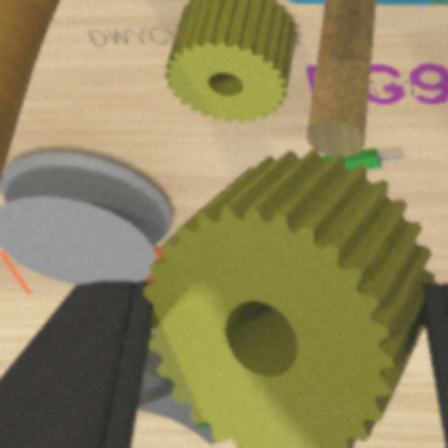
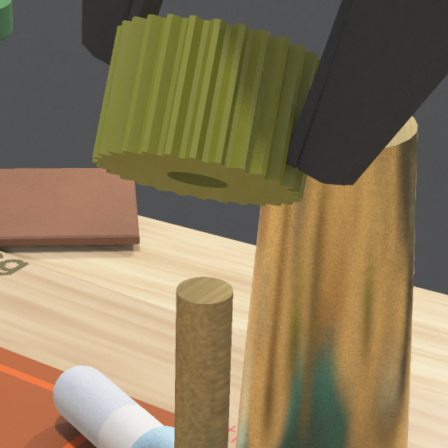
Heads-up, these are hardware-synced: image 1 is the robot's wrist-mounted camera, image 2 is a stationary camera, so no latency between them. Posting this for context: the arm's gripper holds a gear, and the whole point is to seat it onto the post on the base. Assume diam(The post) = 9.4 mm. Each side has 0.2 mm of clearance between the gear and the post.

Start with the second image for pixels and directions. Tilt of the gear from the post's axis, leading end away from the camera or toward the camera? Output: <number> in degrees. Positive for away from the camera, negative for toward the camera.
-35
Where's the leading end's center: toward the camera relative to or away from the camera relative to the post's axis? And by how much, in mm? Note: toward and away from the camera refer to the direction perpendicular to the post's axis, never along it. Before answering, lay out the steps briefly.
The second image: leading end at (197, 180), post at (204, 290)
The first image: leading end at (320, 262), post at (335, 139)
Let g be the gap along the axis, d the offset away from the second image's camera, and s the offset to the right in the second image
s ≈ -1.6 mm
In the second image it looks 17.3 mm out along the axis: 0.88 g + 0.48 d = 17.3
In the first image it looks 17.5 mm out along the axis: 0.81 g - 0.41 d - 0.42 s = 17.5
Solving: g = 20.2 mm, d = -1.1 mm
Answer: toward, 1.1 mm
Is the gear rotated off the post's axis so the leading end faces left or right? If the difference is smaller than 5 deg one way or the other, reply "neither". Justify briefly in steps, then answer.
Leading end at (197, 180)
20 mm back along its center line: (219, 58)
If it were straight, that would be at (199, 59)
The difference has a component of 20.2 px right
At about 6.44 px/mm, that's 20.2 / 6.44 = 3.1 mm
Its rear end leans asin(3.1 / 20) = 9° that way, so its leading end points left
Answer: left
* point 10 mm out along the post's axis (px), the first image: (329, 193)
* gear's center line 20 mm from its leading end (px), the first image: (265, 333)
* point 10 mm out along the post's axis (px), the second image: (206, 235)
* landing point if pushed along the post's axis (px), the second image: (195, 293)
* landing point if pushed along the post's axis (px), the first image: (333, 146)
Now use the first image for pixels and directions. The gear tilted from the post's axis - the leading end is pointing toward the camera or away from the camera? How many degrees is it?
away, 32 deg
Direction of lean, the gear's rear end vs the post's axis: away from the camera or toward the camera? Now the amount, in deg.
toward, 32 deg
